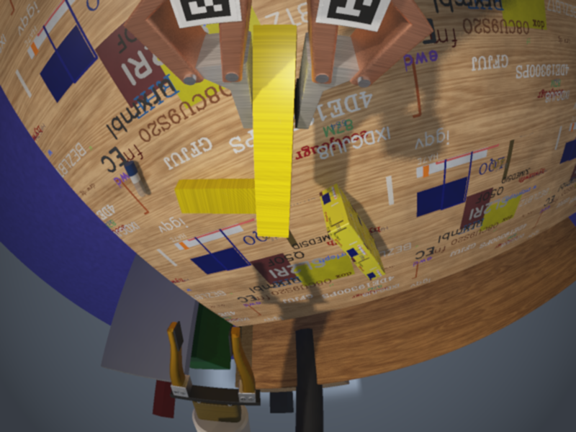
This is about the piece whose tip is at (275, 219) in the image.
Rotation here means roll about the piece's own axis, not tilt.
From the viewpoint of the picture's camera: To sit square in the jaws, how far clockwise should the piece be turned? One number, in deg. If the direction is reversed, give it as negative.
-5

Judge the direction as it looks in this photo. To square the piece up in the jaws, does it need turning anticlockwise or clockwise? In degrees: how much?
anticlockwise, 5°
